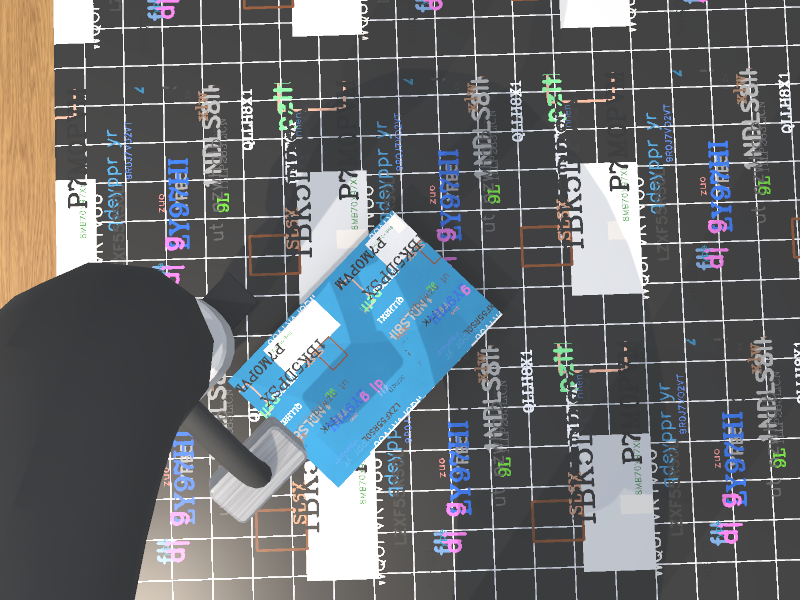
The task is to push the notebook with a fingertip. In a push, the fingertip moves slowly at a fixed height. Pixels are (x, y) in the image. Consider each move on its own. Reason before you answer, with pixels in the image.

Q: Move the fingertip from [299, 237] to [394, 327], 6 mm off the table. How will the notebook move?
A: Center of mass: [365, 348]
Looking along the push, its line passes 22 mm left of the center of mass.
Pushing on the left turns it clockwise.
Answer: It slides, and turns clockwise by about 20° (seen from above).

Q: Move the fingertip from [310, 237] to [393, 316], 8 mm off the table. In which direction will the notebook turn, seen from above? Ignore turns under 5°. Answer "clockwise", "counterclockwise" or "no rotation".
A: Center of mass: [365, 348]
Looking along the push, its line passes 27 mm left of the center of mass.
Pushing on the left turns it clockwise.
Answer: clockwise

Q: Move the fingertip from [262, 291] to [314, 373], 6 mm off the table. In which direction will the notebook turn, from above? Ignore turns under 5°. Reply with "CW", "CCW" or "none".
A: Center of mass: [365, 348]
Looking along the push, its line passes 36 mm right of the center of mass.
Pushing on the right turns it counterclockwise.
Answer: CCW

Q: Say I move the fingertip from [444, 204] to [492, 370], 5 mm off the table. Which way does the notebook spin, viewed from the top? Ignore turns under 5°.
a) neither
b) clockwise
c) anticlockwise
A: Center of mass: [365, 348]
Looking along the push, its line passes 74 mm left of the center of mass.
Pushing on the left turns it clockwise.
Answer: b

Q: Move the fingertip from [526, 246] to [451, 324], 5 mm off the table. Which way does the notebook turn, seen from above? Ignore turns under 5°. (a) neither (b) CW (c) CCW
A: Center of mass: [365, 348]
Looking along the push, its line passes 29 mm left of the center of mass.
Pushing on the left turns it clockwise.
Answer: b

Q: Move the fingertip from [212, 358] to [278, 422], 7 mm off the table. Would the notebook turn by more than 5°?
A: Center of mass: [365, 348]
Looking along the push, its line passes 72 mm right of the center of mass.
Pushing on the right turns it counterclockwise.
Answer: Yes

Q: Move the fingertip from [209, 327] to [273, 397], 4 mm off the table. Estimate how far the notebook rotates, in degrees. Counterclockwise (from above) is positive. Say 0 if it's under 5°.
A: Center of mass: [365, 348]
Looking along the push, its line passes 64 mm right of the center of mass.
Pushing on the right turns it counterclockwise.
Answer: 15

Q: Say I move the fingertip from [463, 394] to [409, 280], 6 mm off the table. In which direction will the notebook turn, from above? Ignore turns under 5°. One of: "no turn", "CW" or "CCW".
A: Center of mass: [365, 348]
Looking along the push, its line passes 43 mm right of the center of mass.
Pushing on the right turns it counterclockwise.
Answer: CCW
